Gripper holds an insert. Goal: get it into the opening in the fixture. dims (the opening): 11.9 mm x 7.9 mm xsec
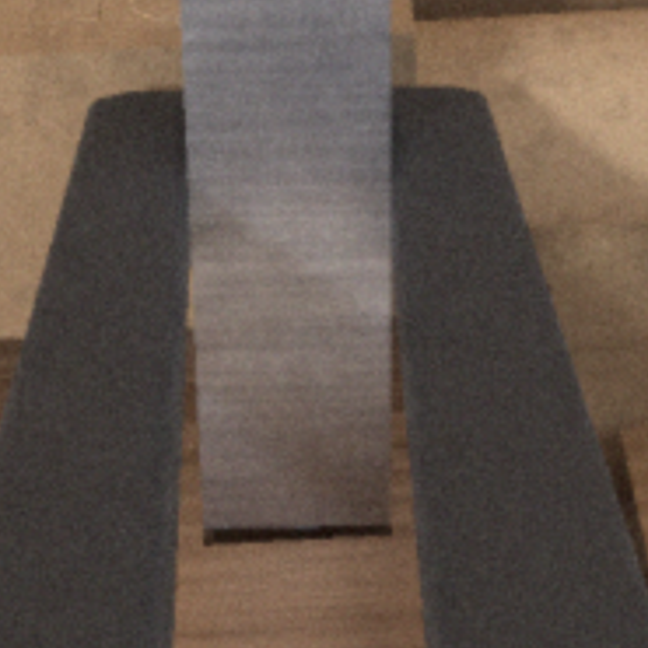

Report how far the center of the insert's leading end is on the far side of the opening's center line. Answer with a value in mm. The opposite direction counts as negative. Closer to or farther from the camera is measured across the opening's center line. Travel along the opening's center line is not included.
0
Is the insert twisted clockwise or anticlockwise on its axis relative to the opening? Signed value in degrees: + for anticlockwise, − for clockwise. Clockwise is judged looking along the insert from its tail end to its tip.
0
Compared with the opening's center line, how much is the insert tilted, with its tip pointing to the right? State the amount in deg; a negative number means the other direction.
-3
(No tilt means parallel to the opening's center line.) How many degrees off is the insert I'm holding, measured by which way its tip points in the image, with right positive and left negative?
-3°
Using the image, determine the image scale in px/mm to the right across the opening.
15.6
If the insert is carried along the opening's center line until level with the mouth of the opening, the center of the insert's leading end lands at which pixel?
(296, 495)
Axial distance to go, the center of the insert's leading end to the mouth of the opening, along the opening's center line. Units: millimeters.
0 mm
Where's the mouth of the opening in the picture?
(296, 495)
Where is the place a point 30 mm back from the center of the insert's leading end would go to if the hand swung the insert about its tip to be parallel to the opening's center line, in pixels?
(262, 92)
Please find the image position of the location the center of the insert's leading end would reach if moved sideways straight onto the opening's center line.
(295, 490)
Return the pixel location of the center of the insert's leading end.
(295, 490)
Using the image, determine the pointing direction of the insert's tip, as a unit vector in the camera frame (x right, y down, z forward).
[0.02, 0.91, 0.41]
